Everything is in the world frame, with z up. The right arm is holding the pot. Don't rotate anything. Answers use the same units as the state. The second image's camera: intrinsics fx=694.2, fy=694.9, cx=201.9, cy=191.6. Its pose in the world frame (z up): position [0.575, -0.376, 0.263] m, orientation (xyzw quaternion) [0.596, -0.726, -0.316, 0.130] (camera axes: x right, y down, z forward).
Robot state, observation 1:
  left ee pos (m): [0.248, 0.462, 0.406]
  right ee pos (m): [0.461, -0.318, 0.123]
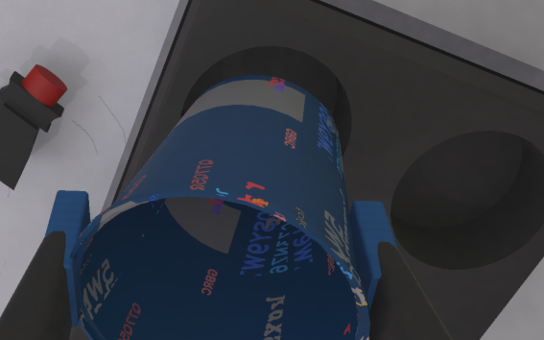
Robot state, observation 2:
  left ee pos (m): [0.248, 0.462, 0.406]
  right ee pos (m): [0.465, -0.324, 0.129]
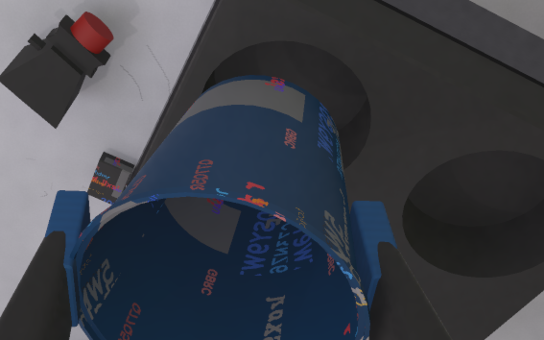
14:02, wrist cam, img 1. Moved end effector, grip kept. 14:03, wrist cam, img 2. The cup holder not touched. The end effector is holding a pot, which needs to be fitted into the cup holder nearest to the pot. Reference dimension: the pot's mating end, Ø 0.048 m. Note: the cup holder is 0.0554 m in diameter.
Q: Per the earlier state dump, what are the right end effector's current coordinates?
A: [0.465, -0.324, 0.129]
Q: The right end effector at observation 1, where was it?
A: [0.461, -0.318, 0.123]
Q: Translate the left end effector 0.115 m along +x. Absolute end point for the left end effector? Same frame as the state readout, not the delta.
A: [0.363, 0.462, 0.406]
